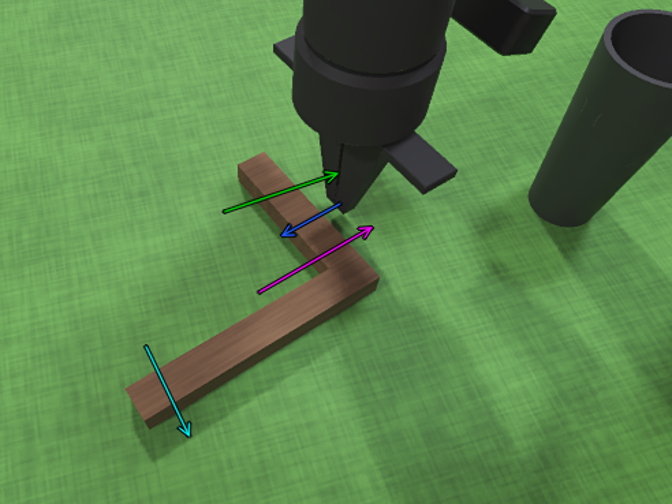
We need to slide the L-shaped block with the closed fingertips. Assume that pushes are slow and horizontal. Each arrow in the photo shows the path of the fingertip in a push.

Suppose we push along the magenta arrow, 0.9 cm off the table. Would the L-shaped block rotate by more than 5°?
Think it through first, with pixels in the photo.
The push goes from (259, 292) to (371, 227).
In the photo, it goes mostly right.
The center of mass is at (273, 284).
The push's line passes through the center of mass.
Pushing right, through the center of mass, slides it with almost no turn.
Answer: No
